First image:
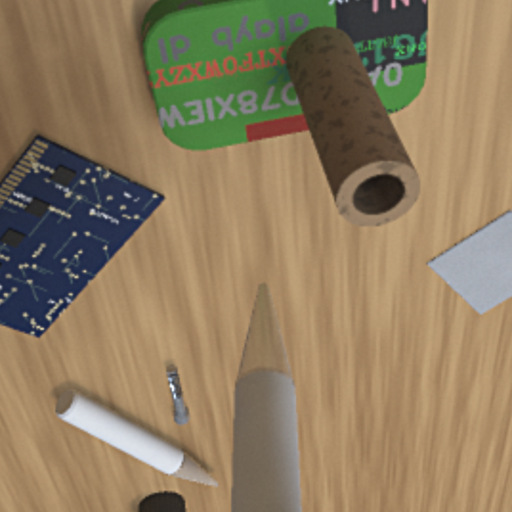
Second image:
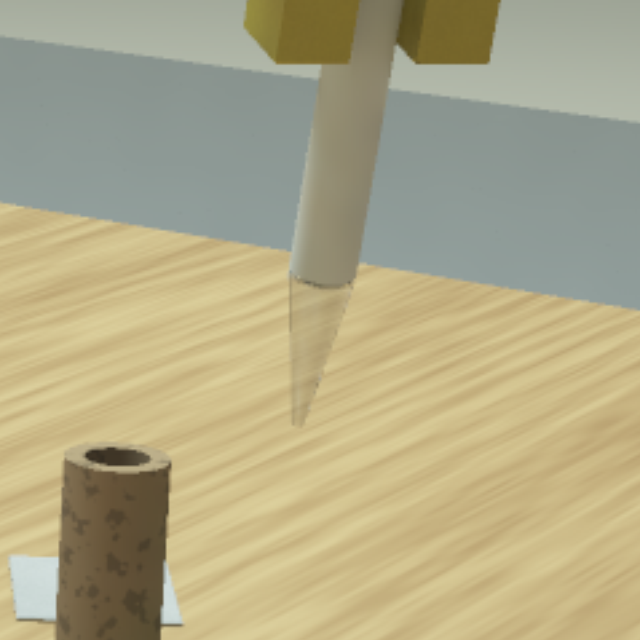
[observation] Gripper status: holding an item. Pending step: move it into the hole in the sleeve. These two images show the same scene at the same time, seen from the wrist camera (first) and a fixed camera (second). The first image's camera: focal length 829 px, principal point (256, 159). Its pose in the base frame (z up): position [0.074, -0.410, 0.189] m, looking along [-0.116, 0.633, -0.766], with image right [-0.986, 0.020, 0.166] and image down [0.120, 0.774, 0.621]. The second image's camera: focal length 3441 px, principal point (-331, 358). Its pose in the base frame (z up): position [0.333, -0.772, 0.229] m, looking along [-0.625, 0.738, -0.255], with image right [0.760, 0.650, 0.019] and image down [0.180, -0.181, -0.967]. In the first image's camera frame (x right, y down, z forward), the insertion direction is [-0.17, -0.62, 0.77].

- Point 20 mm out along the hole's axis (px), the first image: (408, 263)
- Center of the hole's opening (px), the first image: (378, 194)
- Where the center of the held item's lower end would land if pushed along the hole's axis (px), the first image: (257, 259)
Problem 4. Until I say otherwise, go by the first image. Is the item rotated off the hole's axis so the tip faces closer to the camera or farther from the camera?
Farther
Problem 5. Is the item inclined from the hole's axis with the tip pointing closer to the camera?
No
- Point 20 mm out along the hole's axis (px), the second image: (123, 342)
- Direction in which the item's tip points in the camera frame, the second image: [-0.07, 0.90, 0.44]
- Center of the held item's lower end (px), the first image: (263, 286)
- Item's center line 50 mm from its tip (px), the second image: (343, 148)
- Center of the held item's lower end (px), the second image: (297, 424)
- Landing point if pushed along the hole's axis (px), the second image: (294, 470)
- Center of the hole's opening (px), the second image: (117, 457)
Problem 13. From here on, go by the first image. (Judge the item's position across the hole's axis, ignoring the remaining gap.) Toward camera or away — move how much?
7.3 mm toward the camera.
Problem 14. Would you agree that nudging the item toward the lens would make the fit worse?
No
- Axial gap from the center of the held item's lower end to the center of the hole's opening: 8.1 mm
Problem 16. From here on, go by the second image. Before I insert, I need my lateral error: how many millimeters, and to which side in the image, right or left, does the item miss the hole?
29.6 mm, right
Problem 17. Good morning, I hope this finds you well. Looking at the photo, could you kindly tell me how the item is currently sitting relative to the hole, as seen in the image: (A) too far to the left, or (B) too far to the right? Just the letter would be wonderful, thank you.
B
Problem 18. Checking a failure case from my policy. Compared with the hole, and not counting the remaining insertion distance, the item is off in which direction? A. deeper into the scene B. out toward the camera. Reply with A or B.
B
